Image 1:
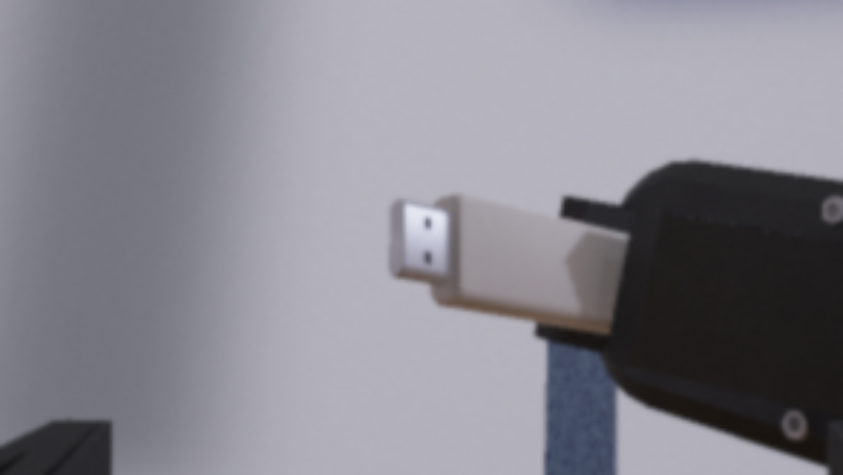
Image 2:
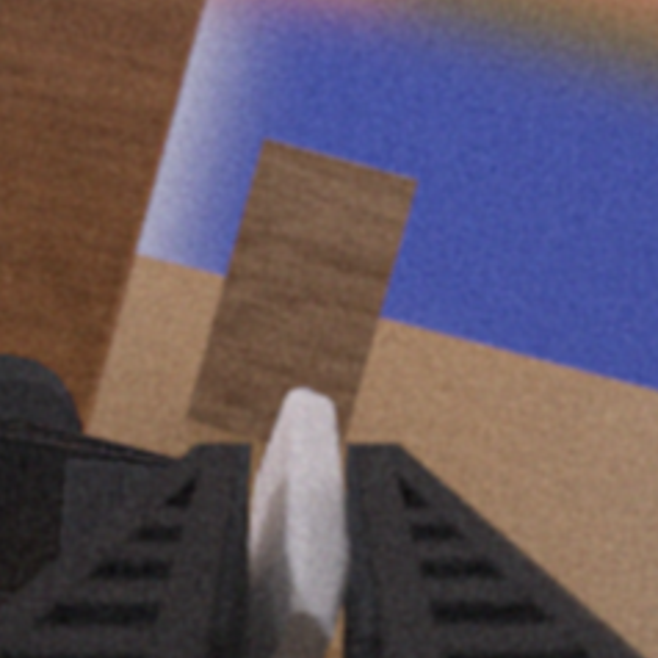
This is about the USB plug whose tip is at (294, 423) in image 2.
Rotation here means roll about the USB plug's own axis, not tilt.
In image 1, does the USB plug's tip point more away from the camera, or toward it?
toward

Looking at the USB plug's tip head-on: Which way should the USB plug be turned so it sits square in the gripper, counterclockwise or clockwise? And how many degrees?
clockwise, 19.3°
